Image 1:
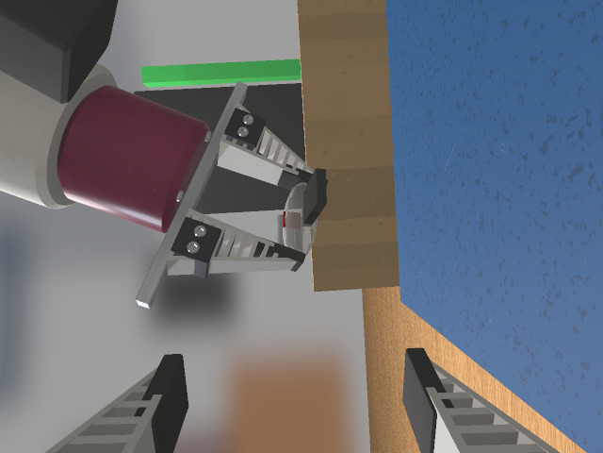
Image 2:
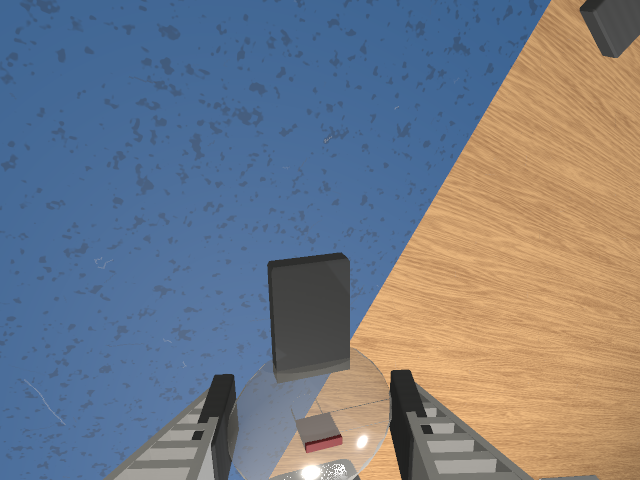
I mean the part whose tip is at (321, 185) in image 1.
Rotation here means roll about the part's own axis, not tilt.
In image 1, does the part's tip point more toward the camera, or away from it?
toward
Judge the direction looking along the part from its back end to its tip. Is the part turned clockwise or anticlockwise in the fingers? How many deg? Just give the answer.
clockwise, 16.6°
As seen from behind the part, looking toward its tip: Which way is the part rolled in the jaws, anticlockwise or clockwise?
clockwise
